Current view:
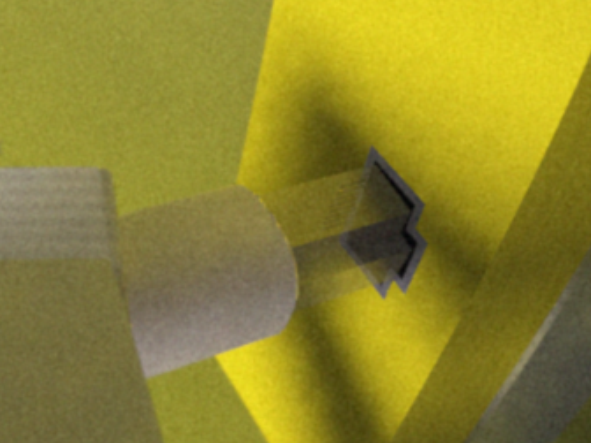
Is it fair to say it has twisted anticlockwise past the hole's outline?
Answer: No
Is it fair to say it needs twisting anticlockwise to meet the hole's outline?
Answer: Yes
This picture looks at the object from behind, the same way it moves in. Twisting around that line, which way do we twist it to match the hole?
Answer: Counterclockwise.
